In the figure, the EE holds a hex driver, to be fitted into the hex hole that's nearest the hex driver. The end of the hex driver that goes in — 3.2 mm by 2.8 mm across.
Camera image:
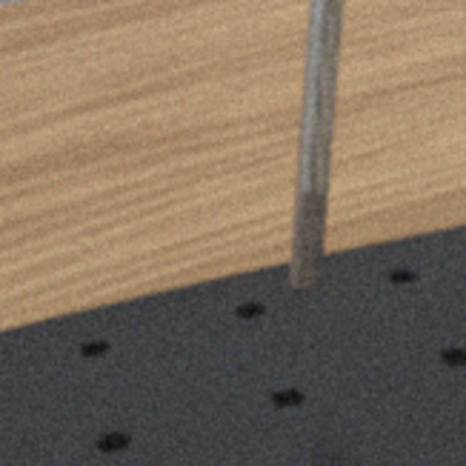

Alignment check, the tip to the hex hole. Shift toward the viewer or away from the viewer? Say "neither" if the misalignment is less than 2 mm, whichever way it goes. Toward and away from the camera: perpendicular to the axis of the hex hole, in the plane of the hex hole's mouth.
toward
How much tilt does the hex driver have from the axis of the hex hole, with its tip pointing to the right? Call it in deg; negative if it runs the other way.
-10
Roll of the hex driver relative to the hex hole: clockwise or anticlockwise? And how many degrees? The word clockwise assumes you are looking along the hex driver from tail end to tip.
Unclear from this view: somewhere between 34 deg clockwise and 2 deg anticlockwise. I'd look again from closer, or from another side.
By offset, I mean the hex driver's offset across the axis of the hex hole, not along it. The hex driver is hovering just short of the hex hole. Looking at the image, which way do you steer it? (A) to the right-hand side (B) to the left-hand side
B
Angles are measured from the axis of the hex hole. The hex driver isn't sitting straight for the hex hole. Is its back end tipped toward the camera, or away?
Away
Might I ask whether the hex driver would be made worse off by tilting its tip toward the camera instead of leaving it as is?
Yes
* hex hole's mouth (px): (287, 396)
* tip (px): (305, 285)
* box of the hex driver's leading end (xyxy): [290, 280, 320, 290]
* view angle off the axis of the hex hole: 54 deg
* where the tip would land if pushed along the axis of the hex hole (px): (315, 371)
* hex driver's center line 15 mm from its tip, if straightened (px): (290, 150)
